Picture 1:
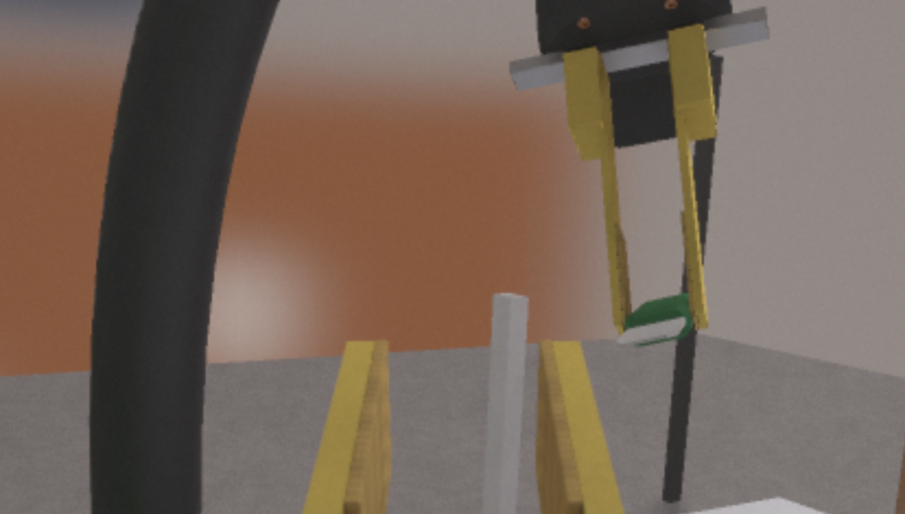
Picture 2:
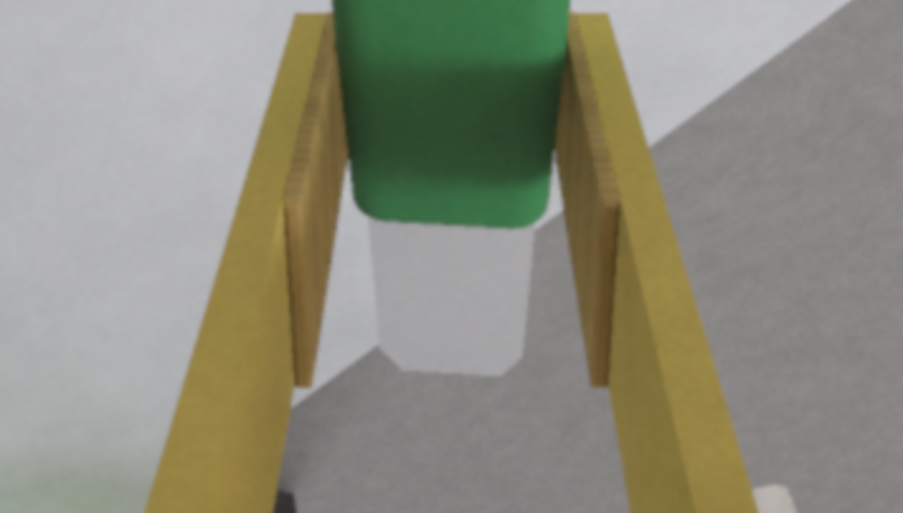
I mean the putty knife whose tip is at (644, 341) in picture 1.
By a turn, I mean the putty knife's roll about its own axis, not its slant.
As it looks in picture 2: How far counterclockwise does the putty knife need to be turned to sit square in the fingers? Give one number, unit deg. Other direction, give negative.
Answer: 4
